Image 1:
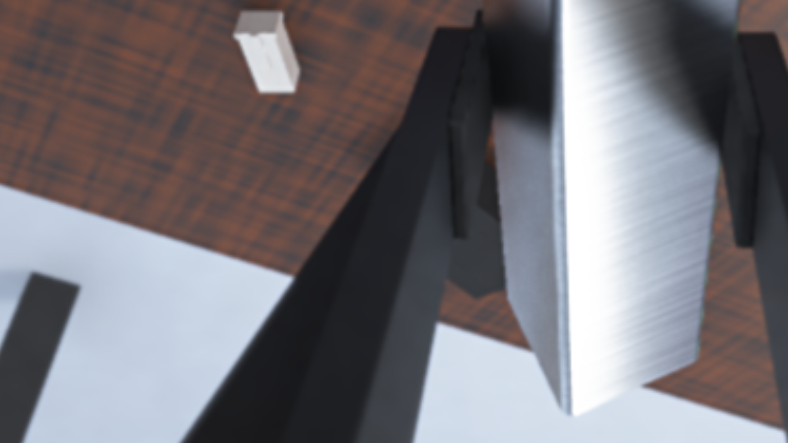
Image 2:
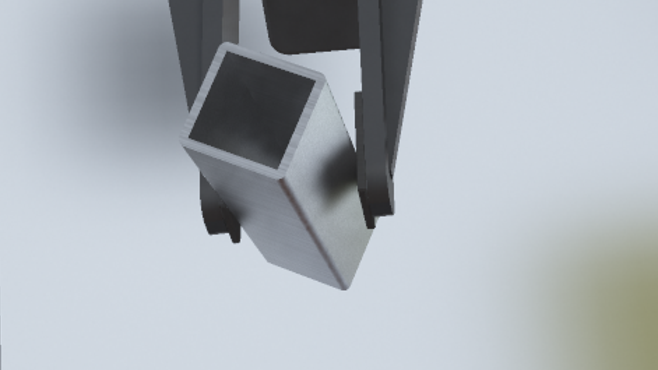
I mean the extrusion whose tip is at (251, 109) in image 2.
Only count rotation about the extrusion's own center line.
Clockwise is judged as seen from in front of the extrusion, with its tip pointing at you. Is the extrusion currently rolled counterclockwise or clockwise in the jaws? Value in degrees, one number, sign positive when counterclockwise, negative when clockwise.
-27

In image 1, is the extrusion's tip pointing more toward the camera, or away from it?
Away

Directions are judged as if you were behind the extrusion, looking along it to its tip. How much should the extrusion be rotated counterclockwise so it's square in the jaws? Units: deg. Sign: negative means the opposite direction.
-27

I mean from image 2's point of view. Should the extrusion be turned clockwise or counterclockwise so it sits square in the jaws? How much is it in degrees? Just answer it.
Counterclockwise, 27°
